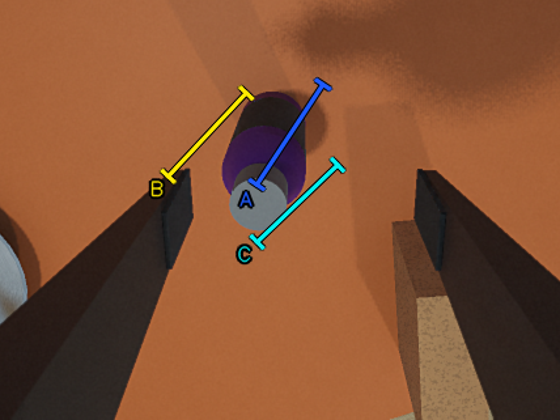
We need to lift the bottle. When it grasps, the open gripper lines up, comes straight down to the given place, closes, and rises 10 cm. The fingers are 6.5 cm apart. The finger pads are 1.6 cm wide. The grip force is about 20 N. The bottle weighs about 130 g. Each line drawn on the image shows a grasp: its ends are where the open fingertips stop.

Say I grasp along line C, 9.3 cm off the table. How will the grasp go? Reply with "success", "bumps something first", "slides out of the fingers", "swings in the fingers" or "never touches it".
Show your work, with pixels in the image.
Open fingertips: (257, 242) and (337, 164)
Way in: clear.
The fingers overlap it by 0.6 cm from their tips.
They meet a corner or a slope.
That's too steep for friction to hold.
Answer: slides out of the fingers
